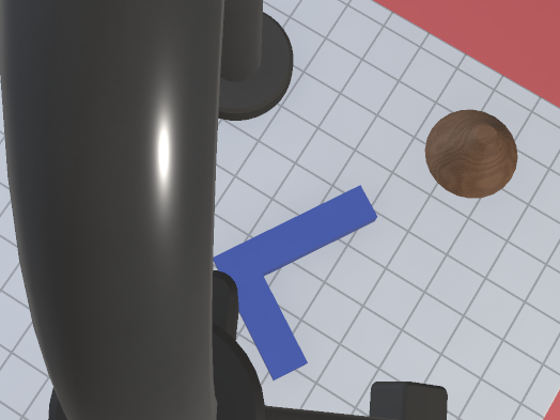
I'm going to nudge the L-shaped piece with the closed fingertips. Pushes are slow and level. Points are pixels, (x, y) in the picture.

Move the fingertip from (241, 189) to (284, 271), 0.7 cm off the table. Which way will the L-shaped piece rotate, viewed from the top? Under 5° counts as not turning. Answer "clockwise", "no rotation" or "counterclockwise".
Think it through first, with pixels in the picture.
In the picture, it goes mostly down.
The center of mass is at (285, 271).
The push's line passes through the center of mass.
Pushing down, through the center of mass, slides it with almost no turn.
Answer: no rotation
